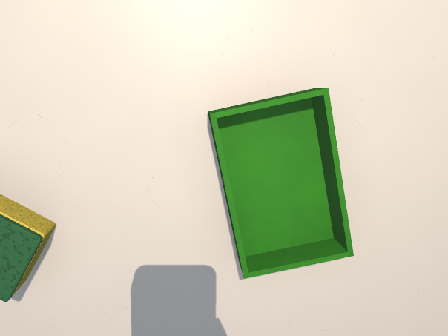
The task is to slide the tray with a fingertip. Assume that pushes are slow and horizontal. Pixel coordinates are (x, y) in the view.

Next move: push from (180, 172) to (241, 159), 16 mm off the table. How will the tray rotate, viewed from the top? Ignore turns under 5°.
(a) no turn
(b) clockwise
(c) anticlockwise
b
